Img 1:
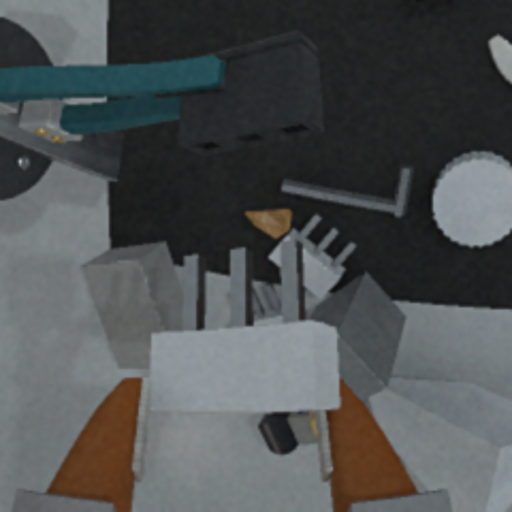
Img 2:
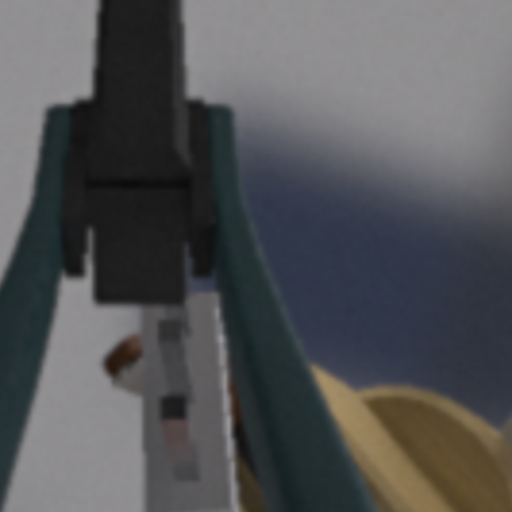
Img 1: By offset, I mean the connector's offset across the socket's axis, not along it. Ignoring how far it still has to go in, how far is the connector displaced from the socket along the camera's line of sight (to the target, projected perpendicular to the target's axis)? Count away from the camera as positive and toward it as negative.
-4 mm
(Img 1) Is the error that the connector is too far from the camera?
No
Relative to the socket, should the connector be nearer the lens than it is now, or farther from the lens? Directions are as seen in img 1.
Farther
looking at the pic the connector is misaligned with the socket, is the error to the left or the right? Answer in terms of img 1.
to the left
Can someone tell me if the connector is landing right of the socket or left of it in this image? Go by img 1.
It's landing left of it.
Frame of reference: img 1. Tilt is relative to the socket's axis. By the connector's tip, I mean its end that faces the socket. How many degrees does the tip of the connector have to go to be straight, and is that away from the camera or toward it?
8°, toward the camera
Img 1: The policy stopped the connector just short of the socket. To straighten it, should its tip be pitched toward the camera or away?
Its tip should be pitched toward the camera.
